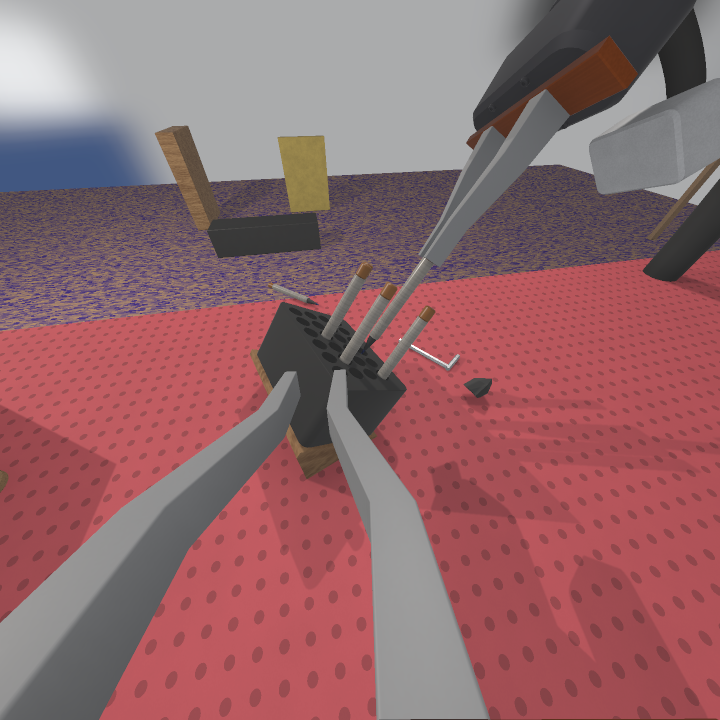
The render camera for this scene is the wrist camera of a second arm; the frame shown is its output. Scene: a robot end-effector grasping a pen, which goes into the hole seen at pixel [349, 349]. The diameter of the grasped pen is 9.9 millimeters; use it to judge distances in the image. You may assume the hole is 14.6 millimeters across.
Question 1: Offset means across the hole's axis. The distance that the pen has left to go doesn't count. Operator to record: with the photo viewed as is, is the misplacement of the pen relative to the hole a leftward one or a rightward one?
Rightward

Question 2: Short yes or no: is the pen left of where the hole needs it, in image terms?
No

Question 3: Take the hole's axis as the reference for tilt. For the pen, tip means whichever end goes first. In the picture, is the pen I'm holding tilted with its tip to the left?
Yes

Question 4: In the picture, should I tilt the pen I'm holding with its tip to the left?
No

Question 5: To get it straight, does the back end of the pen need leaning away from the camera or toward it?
Away from the camera

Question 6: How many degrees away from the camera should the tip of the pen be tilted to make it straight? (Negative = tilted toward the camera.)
-7°

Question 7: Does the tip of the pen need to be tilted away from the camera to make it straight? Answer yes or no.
no
